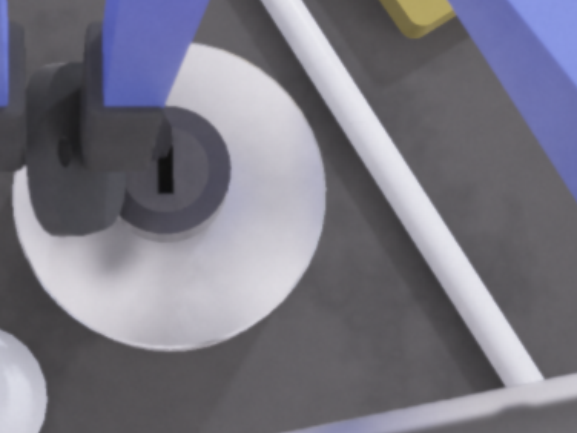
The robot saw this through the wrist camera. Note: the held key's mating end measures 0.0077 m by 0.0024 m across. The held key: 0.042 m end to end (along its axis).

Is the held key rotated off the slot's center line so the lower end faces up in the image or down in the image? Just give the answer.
Up
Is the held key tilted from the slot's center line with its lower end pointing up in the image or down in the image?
Up
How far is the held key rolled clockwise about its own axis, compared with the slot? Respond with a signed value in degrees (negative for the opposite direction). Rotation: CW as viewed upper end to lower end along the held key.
-0.1
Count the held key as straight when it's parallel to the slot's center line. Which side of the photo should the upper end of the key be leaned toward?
The right.
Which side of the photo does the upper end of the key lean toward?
The left.
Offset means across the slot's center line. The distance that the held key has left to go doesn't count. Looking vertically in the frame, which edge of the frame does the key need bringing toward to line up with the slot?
The bottom edge
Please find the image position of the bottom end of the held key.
(165, 134)
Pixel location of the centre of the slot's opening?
(165, 169)
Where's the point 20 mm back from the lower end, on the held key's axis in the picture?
(111, 143)
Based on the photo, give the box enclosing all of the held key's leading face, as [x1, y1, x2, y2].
[157, 126, 172, 142]
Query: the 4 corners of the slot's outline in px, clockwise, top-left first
(156, 145), (172, 144), (174, 193), (157, 194)
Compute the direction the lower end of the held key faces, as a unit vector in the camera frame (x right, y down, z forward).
[0.48, -0.13, 0.87]
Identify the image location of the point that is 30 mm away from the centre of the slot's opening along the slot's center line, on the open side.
(161, 131)
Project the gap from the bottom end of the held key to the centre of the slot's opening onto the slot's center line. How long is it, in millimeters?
Can't tell exactly when looking along the axis: about 0 to 6 mm. A side view would settle it.
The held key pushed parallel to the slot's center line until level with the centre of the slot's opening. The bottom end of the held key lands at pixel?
(165, 137)
